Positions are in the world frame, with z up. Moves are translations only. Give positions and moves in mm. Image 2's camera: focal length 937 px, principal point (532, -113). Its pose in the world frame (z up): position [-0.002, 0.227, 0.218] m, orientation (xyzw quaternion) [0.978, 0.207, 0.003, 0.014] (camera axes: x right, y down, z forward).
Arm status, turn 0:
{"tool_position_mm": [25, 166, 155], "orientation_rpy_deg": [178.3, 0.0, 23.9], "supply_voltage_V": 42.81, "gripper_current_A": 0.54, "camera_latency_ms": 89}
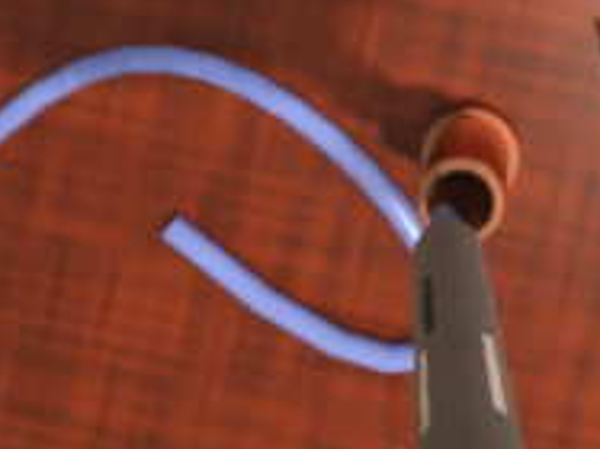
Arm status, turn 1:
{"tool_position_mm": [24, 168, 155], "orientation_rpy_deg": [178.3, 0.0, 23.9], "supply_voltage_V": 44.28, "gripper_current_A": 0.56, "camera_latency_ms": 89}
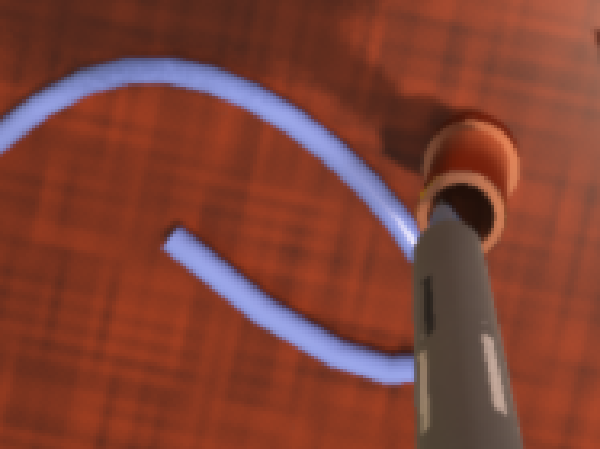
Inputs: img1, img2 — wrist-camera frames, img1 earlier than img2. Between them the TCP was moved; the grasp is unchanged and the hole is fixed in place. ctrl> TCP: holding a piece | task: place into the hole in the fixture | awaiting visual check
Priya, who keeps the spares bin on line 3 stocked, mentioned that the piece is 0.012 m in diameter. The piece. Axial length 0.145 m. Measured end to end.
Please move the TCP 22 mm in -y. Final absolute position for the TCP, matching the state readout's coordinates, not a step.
[24, 146, 155]

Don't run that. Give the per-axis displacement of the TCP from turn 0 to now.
[-1, 2, 0]
